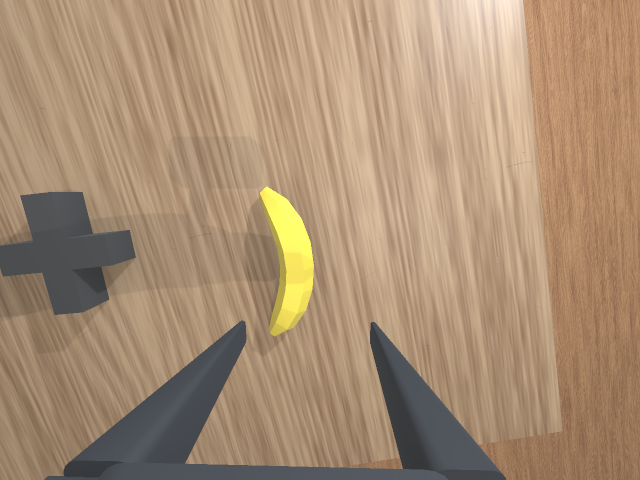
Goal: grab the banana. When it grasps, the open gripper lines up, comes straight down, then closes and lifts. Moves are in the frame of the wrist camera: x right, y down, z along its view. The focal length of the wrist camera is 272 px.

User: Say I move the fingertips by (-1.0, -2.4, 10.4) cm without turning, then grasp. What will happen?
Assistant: It's held firmly, and lifts cleanly.
